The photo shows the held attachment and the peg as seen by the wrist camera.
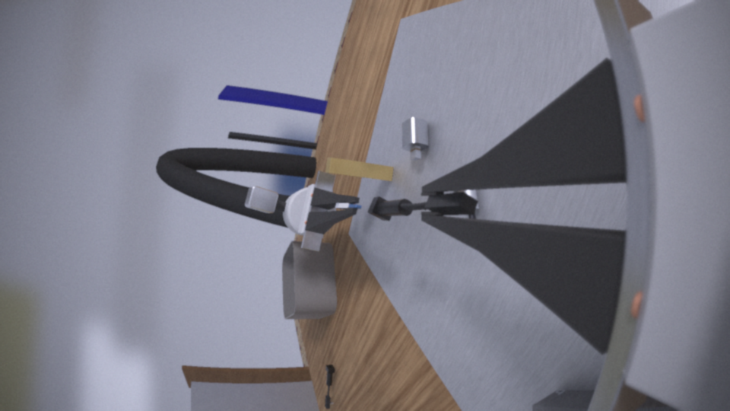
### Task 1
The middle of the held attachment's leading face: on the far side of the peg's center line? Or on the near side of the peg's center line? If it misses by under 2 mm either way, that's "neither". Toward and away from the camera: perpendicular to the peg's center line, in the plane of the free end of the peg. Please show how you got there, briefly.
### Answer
Leading end at (379, 209), peg at (358, 206)
Gap along the axis ≈ 30.2 mm
Pushed straight on, it lands at (363, 208)
Its miss has a component of 4.5 px to the far side
Scale that way ≈ 1.15 px/mm
Offset = 4.5 / 1.15 = 3.9 mm
So: Far side

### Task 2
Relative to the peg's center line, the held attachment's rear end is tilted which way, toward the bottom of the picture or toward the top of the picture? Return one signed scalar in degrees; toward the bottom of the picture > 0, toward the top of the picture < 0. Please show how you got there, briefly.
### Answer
Leading end at (379, 209)
50 mm back along its center line: (414, 206)
If it were straight, that would be at (416, 210)
The difference has a component of 3.5 px toward the top of the picture
At about 1.76 px/mm, that's 3.5 / 1.76 = 2.0 mm
Its rear end leans asin(2.0 / 50) = 2° that way, so its leading end points toward the bottom of the picture
So: -2

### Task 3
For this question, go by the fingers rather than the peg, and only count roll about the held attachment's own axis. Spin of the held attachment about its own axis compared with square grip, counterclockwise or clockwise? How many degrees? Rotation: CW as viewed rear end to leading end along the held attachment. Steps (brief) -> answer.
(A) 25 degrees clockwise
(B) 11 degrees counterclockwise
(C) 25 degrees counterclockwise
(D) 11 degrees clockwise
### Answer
Across its leading end, its midline runs from (375, 216) to (382, 201)
Square in the fingers, that would run from (379, 217) to (379, 200)
So it's rolled about 25° clockwise
So: A

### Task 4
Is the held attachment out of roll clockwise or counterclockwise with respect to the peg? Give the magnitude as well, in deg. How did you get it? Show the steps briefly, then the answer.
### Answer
Across its leading end, its midline runs from (375, 216) to (382, 201)
Matched to the peg, that would run from (377, 217) to (380, 200)
So it's rolled about 12° clockwise
So: Clockwise, 12 degrees

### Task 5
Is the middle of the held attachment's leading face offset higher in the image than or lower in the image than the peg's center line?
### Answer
Lower
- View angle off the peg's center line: 21 degrees
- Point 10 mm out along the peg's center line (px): (363, 206)
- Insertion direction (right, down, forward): [-0.38, 0.00, 0.93]
